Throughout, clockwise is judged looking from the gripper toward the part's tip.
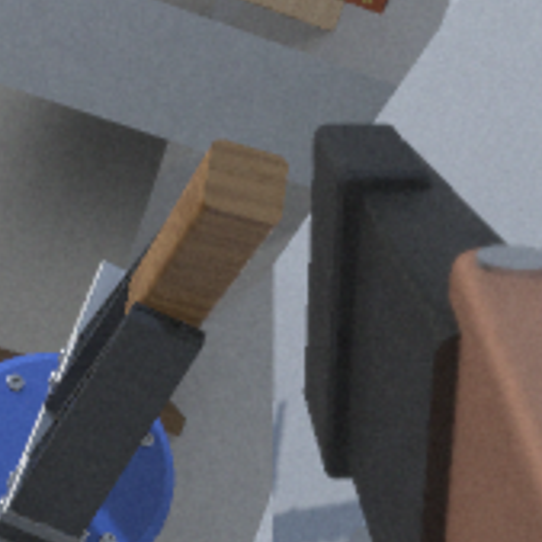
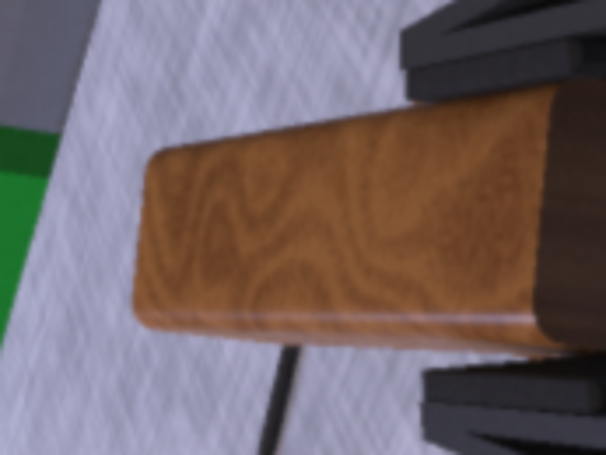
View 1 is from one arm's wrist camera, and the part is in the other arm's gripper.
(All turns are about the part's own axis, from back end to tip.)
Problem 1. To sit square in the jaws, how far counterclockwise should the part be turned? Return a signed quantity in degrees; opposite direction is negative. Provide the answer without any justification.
10
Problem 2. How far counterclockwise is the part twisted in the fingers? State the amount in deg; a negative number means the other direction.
-10
